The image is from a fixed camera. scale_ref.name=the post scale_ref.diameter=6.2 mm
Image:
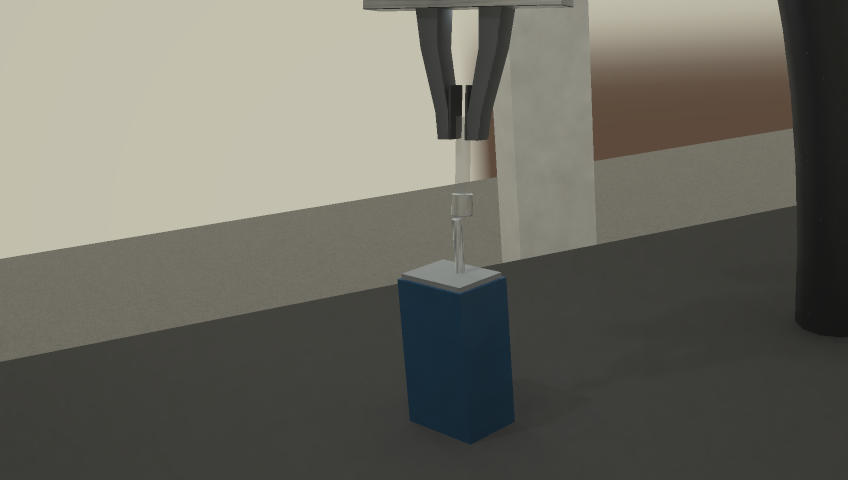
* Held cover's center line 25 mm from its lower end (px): (462, 175)
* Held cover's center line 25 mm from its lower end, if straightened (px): (459, 176)
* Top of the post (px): (456, 219)
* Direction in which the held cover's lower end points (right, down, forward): [-0.01, 0.99, 0.15]
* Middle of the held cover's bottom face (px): (461, 215)
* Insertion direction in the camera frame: [0.08, 0.96, 0.26]
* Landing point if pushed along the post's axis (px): (462, 217)
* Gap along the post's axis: 1.5 mm
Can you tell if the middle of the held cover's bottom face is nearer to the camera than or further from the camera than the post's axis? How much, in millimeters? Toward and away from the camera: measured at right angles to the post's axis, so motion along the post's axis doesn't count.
Unclear from this view: somewhere between 6.0 mm nearer and 5.0 mm further. I'd look again from closer, or from another side.
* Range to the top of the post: 65.5 cm
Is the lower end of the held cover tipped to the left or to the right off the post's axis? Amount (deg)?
Left, 5°
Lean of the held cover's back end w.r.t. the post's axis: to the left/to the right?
Right
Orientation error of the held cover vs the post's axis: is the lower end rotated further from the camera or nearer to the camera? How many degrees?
Nearer, 7°
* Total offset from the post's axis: 4.1 mm
